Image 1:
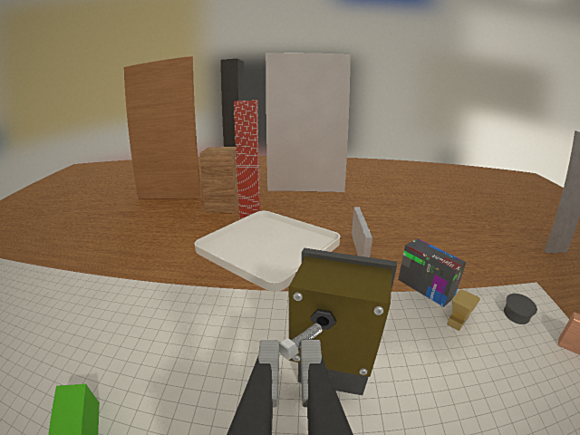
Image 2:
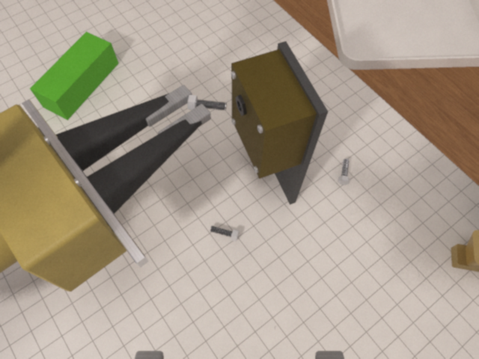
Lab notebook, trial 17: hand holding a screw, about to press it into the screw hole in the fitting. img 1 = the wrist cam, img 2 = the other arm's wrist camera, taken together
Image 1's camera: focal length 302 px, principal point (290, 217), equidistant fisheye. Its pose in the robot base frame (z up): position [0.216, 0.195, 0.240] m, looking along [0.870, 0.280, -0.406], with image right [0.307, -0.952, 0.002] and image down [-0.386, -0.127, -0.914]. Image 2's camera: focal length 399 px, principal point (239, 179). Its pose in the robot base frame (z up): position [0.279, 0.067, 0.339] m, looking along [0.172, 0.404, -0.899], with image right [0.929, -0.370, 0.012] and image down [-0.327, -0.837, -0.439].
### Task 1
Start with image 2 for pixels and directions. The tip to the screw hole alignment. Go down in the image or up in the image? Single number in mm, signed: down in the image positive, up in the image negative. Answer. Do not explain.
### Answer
2.3

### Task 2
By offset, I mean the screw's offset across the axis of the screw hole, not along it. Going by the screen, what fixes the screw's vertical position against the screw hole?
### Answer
Bring it lower

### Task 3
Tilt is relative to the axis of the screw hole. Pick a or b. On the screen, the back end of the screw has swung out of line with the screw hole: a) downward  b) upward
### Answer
b

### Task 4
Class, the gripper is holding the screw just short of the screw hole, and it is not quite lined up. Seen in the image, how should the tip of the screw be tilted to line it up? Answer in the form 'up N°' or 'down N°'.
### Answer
up 23°

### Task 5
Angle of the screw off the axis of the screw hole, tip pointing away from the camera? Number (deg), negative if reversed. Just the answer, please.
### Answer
-17

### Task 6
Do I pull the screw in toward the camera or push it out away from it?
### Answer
Push it out away from the camera, 2.2 mm.

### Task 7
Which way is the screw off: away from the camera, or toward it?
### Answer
toward
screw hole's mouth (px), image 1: (322, 321)
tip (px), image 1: (318, 327)
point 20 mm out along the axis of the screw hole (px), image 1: (314, 346)
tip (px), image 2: (226, 106)
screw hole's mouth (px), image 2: (239, 106)
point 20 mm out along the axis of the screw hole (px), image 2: (211, 115)
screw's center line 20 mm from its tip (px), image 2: (196, 103)
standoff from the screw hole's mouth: 9.1 mm
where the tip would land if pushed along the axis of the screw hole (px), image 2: (239, 102)
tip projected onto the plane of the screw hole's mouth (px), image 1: (322, 317)
